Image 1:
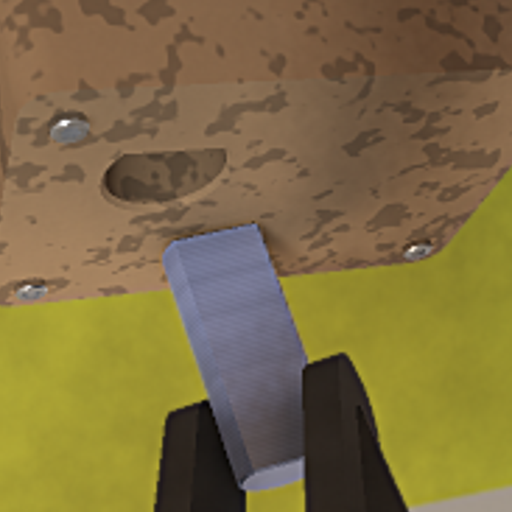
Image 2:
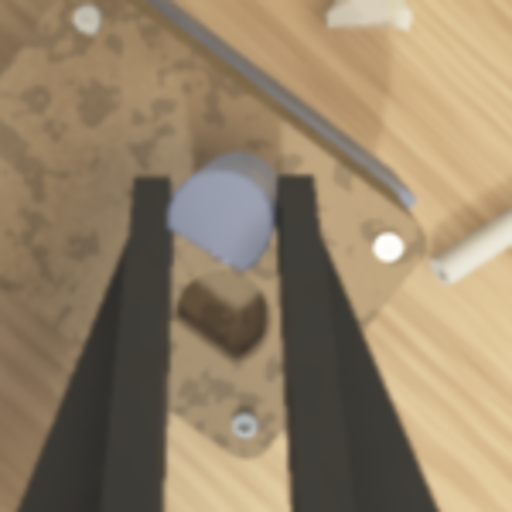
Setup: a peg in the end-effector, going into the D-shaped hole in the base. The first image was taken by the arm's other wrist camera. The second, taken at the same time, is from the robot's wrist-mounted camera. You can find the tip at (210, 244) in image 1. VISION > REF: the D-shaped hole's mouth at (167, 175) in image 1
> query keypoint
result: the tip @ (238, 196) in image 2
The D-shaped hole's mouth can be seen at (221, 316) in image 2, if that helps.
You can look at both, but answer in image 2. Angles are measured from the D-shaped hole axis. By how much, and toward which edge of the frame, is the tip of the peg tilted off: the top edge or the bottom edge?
3° toward the bottom edge
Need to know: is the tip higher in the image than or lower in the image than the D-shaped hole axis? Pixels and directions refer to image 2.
Higher
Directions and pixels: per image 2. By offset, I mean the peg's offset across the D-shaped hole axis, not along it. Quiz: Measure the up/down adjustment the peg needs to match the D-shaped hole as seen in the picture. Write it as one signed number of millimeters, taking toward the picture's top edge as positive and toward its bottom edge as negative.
-19 mm
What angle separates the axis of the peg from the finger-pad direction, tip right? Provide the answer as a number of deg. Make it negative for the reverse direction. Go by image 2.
5
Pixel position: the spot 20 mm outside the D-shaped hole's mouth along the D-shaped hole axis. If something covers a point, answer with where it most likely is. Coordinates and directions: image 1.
(209, 332)
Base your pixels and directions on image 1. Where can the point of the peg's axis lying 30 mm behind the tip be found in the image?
(286, 457)
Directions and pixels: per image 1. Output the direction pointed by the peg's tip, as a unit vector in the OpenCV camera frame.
[-0.32, -0.91, 0.25]
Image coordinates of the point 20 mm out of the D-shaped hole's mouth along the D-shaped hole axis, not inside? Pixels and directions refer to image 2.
(216, 353)
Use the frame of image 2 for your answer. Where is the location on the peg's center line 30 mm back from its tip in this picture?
(220, 222)
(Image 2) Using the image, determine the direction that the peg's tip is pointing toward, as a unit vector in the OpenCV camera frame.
[0.09, -0.15, 0.99]
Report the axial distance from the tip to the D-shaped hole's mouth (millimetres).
1 mm
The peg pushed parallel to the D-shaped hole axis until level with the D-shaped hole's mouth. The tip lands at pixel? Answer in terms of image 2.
(238, 196)
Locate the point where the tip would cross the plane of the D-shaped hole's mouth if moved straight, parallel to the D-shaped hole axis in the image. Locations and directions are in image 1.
(209, 240)
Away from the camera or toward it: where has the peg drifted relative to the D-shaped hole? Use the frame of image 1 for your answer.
Away from it
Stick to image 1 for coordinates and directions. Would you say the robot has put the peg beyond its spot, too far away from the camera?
Yes
